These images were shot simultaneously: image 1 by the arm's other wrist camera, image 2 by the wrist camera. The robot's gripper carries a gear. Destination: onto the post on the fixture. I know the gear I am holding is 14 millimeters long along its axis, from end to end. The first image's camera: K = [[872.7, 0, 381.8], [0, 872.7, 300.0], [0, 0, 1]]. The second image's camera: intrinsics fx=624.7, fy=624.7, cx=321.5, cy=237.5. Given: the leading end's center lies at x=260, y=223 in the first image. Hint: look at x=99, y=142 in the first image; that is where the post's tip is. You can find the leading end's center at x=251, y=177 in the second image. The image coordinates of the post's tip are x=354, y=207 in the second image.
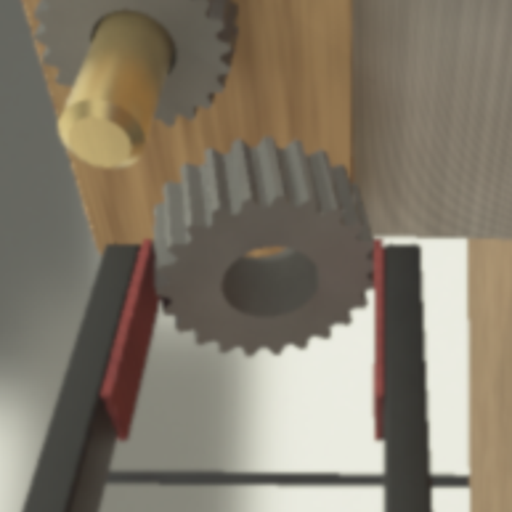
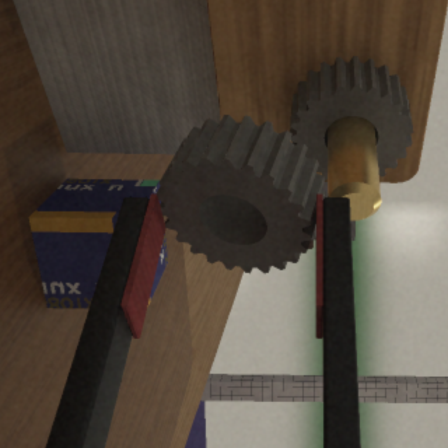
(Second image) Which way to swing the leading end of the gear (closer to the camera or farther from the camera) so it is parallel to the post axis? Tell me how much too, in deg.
farther, 1°
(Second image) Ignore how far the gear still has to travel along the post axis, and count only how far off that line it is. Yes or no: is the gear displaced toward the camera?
Yes
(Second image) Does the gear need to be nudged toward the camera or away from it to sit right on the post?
Away from it
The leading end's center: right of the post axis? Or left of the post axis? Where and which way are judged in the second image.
left
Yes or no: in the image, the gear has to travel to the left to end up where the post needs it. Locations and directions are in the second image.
No
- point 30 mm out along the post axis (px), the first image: x=48, y=283
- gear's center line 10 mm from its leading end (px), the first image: x=268, y=265
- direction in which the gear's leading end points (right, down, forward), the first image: [-0.21, -0.71, 0.67]
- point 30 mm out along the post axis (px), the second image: x=360, y=307
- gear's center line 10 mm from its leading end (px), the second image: x=238, y=208
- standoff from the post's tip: 4 mm
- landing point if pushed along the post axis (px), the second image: x=253, y=165
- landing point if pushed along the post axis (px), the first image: x=262, y=207
